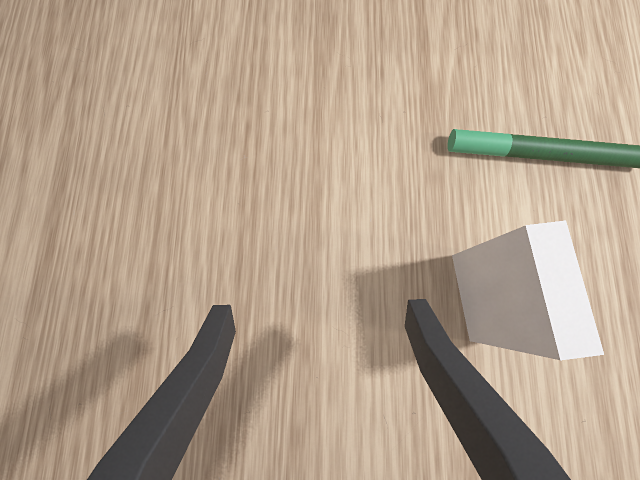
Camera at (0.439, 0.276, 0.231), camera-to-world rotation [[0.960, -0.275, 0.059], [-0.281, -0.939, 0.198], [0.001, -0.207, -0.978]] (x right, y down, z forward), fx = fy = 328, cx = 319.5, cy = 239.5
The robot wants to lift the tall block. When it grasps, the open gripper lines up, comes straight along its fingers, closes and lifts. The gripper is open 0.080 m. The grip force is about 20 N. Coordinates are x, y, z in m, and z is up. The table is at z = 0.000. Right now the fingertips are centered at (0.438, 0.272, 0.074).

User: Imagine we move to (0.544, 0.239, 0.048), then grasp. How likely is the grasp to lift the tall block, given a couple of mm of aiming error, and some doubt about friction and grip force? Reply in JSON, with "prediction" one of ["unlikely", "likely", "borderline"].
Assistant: {"prediction": "likely"}
